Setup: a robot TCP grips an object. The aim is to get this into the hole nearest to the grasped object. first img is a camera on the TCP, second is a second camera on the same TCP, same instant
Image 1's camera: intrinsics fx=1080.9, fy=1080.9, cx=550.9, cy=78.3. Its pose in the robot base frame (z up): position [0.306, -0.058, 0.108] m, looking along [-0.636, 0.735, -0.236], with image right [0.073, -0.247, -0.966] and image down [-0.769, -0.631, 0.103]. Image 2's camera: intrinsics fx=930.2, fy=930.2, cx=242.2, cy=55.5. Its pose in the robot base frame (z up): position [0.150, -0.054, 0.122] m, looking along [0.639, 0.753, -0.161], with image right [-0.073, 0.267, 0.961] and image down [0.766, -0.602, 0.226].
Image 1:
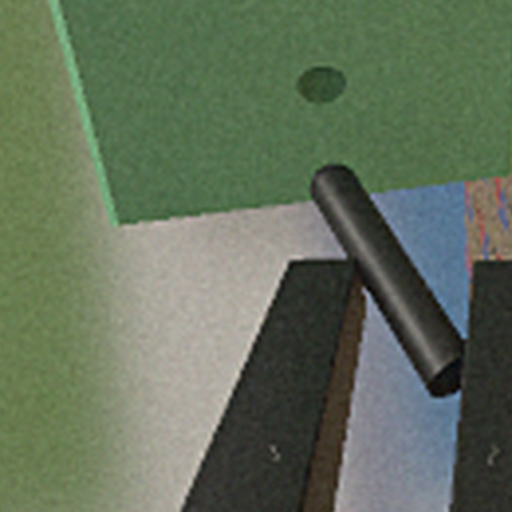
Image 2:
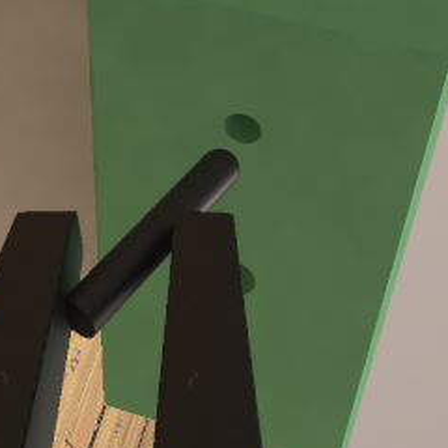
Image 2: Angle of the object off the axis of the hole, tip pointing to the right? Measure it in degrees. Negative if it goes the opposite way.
17

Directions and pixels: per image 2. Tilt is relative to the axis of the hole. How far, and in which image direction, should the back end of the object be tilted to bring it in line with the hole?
17° to the right

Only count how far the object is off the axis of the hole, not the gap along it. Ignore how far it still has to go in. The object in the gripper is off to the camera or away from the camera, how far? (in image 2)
To the camera, 3.9 mm.

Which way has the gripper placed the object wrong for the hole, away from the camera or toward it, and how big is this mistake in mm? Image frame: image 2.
Toward the camera, 3.9 mm.

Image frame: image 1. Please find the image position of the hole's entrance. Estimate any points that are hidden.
(321, 85)

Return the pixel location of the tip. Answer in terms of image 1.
(325, 172)

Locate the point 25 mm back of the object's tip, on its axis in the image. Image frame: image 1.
(441, 357)

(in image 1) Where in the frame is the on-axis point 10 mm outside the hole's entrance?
(331, 151)

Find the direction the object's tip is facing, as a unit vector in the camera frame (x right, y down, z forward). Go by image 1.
[-0.52, -0.57, 0.63]

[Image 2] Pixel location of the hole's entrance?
(242, 128)

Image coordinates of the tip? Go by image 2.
(230, 157)

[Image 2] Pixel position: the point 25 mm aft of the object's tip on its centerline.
(91, 303)

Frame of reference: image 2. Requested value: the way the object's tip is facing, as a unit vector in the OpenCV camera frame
[0.54, -0.51, 0.67]

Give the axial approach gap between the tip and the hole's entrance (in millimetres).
9.0 mm

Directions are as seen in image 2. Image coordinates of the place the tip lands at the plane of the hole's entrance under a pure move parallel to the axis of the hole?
(250, 108)

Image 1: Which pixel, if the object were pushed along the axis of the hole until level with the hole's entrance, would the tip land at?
(317, 113)

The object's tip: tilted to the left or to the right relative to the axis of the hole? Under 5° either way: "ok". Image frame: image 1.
Left
